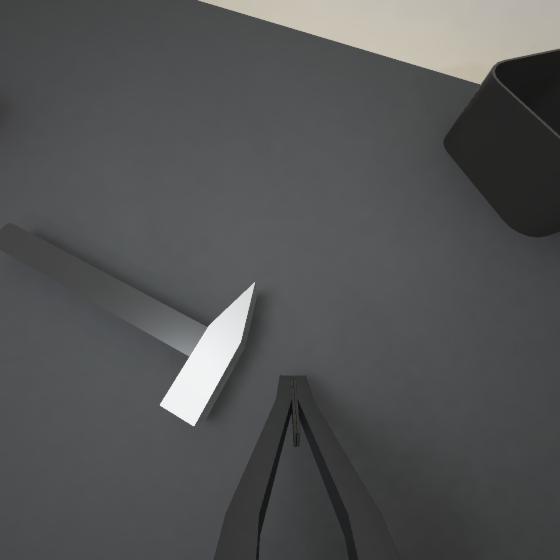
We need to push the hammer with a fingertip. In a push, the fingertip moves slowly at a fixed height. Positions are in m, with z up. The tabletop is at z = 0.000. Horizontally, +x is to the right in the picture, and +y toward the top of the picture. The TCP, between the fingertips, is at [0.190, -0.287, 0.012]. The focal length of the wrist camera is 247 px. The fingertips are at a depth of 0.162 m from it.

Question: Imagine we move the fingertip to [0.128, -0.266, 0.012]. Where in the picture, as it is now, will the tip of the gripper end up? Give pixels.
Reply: [202, 348]

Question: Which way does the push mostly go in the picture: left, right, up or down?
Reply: left

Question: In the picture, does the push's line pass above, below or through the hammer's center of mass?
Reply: Through it

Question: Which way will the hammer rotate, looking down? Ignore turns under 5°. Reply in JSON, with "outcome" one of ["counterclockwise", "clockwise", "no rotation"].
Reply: {"outcome": "no rotation"}
